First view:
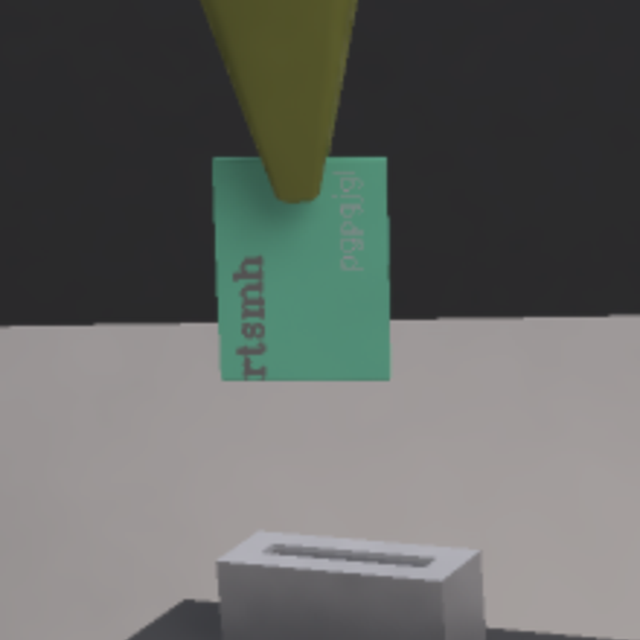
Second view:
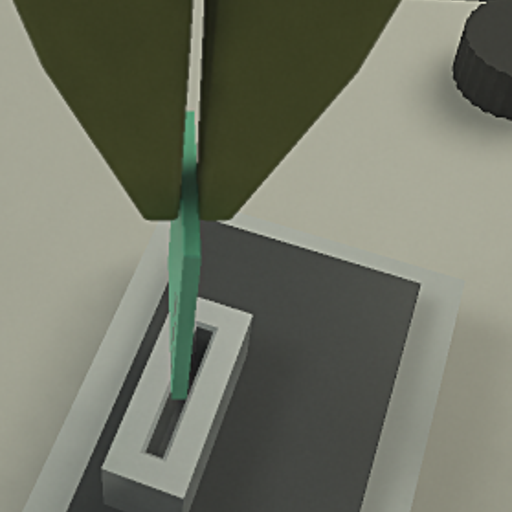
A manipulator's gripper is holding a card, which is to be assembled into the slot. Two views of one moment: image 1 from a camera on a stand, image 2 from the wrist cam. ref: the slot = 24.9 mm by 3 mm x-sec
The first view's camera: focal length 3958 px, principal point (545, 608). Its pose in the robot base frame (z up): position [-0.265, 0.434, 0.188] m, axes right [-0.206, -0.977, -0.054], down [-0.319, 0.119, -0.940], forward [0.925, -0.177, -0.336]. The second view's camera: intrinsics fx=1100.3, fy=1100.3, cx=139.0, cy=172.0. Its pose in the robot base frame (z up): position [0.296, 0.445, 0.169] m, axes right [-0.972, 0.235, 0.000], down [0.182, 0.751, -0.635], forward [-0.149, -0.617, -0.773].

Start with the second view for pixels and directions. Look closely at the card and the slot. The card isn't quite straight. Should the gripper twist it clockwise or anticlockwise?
clockwise

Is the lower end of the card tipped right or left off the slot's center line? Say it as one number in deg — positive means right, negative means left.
-1

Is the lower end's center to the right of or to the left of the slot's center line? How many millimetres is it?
1.1 mm left

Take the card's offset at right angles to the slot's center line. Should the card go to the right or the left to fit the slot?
It should go to the right.

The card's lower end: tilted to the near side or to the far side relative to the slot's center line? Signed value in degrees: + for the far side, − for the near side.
-3

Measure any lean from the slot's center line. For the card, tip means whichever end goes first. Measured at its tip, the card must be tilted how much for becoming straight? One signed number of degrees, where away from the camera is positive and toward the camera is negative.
+3°

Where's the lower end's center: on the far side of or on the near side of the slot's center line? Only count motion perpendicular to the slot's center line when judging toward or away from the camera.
Near side

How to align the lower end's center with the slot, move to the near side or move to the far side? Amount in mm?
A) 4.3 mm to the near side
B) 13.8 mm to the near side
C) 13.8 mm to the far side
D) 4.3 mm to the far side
D
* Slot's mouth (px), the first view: (348, 555)
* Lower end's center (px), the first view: (306, 378)
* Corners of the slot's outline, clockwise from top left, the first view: (265, 552), (275, 545), (431, 559), (422, 565)
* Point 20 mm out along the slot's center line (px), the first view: (338, 422)
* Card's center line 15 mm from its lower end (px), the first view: (302, 276)
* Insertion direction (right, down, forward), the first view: [0.05, 0.94, 0.34]
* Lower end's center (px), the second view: (176, 326)
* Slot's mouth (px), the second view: (180, 387)
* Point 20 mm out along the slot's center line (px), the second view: (184, 323)
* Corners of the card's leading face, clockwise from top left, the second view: (168, 260), (181, 260), (186, 399), (171, 399)
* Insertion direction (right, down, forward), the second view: [0.00, 0.63, 0.77]
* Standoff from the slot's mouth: 26.2 mm
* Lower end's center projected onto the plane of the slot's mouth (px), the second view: (172, 411)
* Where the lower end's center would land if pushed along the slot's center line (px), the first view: (319, 553)
